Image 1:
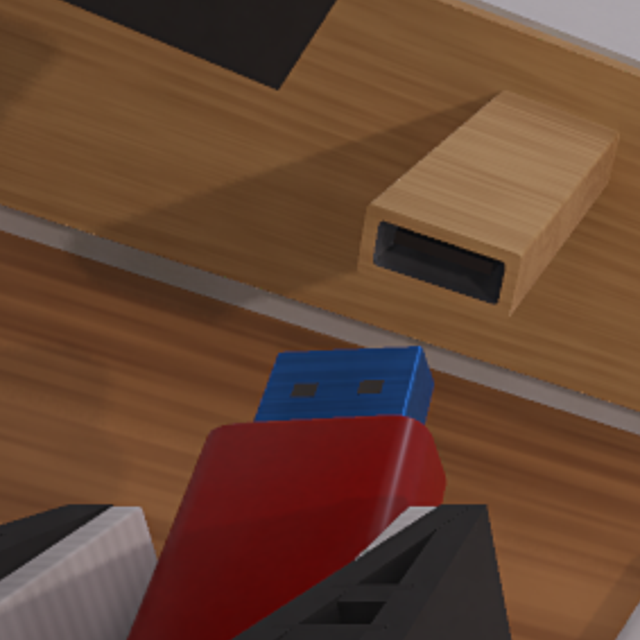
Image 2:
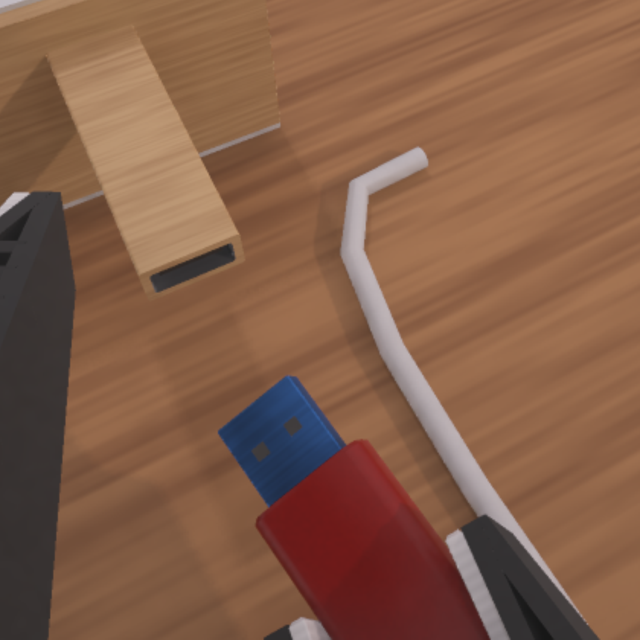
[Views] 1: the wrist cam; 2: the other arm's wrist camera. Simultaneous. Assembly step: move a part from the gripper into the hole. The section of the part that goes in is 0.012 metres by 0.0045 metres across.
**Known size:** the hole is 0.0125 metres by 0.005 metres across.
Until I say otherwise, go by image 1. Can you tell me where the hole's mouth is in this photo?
(439, 263)
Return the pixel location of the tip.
(357, 368)
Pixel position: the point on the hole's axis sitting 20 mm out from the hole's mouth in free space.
(367, 340)
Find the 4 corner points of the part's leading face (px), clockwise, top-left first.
(277, 350), (422, 344), (435, 384), (294, 391)
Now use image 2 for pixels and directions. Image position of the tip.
(256, 403)
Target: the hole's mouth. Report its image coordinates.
(193, 268)
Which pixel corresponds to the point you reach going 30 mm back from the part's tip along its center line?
(396, 599)
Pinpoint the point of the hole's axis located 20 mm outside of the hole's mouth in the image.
(247, 384)
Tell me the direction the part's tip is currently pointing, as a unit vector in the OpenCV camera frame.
[-0.60, -0.75, 0.28]
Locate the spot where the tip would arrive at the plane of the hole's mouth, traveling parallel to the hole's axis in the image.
(196, 273)
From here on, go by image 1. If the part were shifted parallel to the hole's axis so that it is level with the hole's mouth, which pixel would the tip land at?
(438, 279)
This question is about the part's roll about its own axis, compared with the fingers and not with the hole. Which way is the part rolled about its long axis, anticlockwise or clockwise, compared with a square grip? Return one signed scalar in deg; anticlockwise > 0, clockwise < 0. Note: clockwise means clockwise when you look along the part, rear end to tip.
-3
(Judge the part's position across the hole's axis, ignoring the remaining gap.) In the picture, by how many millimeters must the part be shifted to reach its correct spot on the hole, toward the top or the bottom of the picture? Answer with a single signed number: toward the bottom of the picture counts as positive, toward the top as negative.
-2 mm
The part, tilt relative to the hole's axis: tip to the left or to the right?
left
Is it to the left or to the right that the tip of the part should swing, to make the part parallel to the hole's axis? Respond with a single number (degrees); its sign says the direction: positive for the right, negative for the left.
6
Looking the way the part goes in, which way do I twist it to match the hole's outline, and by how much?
Clockwise, 20°
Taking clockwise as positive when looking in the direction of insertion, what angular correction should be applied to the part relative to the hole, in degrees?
20°
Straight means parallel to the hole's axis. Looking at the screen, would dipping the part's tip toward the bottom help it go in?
Yes
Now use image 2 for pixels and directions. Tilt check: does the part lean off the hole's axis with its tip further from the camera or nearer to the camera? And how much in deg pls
nearer, 12°
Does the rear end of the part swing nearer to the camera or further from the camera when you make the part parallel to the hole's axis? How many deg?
nearer, 12°
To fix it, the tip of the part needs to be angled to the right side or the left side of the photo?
It needs to be angled to the right side.
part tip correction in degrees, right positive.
10
